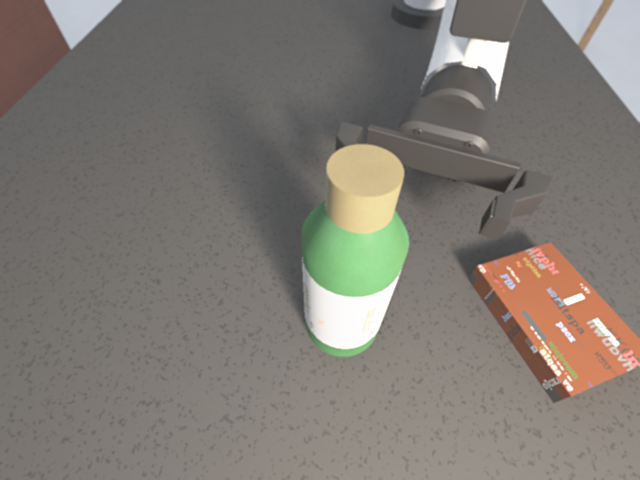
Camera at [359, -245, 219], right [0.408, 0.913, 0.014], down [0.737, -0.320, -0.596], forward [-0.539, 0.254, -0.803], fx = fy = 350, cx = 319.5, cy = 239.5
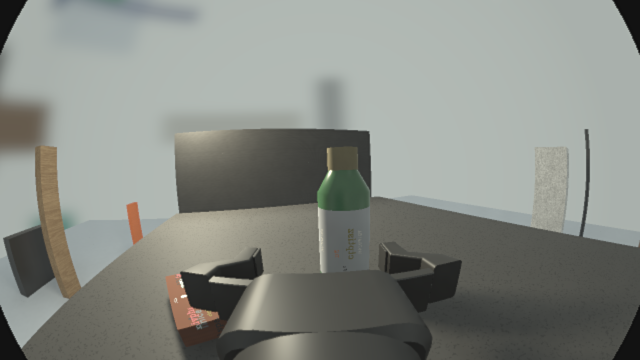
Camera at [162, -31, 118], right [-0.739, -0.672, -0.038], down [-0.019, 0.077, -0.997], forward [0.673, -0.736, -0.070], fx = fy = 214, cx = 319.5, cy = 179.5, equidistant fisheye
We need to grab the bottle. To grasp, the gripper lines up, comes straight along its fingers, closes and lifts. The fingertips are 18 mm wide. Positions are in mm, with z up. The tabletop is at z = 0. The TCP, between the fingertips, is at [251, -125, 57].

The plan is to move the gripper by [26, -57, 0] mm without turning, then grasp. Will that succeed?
Yes.
